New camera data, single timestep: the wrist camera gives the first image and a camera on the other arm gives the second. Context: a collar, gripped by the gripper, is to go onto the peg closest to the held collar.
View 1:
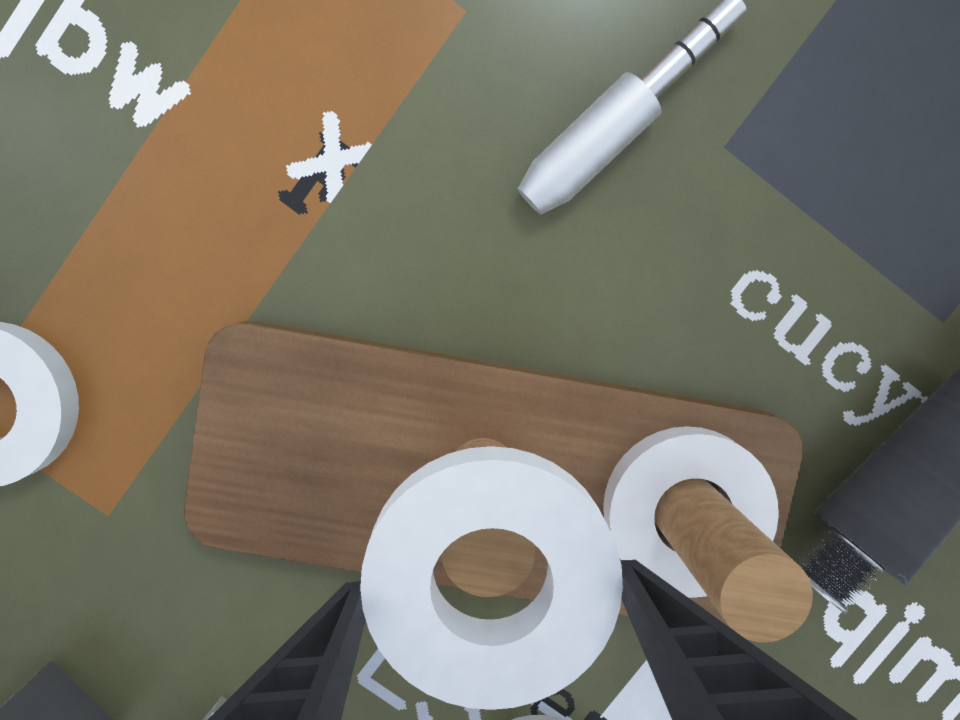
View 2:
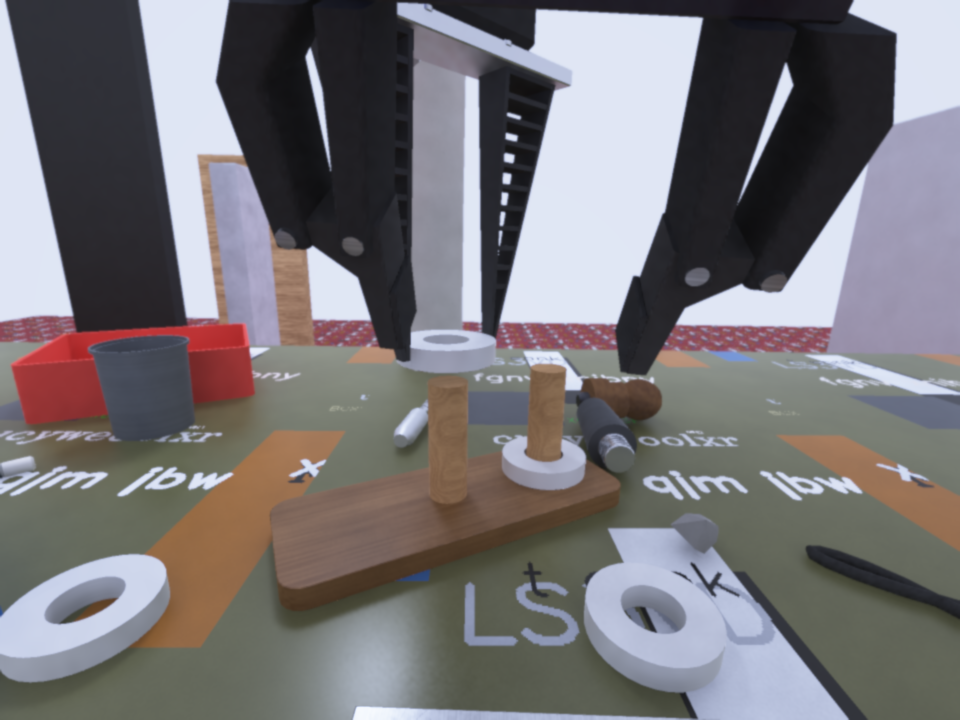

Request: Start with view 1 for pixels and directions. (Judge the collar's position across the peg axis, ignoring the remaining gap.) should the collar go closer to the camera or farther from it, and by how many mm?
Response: farther from the camera, 1.5 mm
